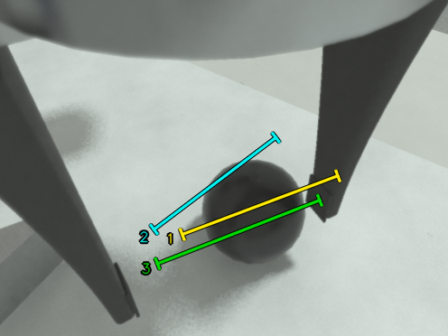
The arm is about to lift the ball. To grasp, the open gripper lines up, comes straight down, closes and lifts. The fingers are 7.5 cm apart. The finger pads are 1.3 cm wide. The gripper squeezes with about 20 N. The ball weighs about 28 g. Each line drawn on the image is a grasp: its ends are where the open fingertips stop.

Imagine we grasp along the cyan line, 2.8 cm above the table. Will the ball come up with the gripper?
No.
